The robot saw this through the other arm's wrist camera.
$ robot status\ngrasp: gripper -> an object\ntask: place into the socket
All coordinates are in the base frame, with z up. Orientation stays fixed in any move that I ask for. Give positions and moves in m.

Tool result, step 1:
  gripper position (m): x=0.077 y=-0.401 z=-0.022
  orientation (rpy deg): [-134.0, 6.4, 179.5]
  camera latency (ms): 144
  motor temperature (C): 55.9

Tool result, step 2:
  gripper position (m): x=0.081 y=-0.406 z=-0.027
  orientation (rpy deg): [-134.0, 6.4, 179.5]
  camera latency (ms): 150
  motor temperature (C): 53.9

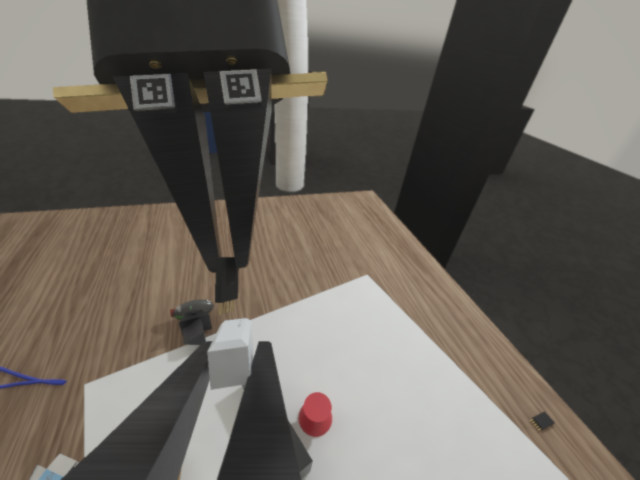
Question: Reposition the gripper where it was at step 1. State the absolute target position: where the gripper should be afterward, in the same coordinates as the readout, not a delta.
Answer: x=0.077 y=-0.401 z=-0.022
